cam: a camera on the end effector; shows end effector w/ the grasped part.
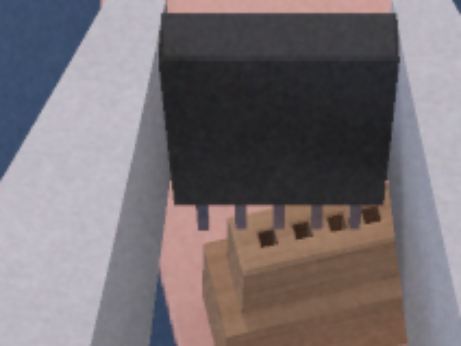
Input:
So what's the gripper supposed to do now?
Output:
Swing the grasped part's top 2° right, pivoting on its tip. Turn it 15° counterclockwise, as seen from its top. Move the grasped part 5 mm right and 4 mm away from the camera. Then slide it straight in.
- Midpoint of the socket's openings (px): (337, 221)
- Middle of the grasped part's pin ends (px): (279, 224)
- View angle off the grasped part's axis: 27°
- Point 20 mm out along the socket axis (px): (353, 112)
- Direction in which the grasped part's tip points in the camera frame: [-0.02, 0.64, 0.77]
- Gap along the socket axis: 6 mm
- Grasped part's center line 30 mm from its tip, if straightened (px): (294, 40)
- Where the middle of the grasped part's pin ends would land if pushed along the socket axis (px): (276, 253)
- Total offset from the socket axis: 7 mm
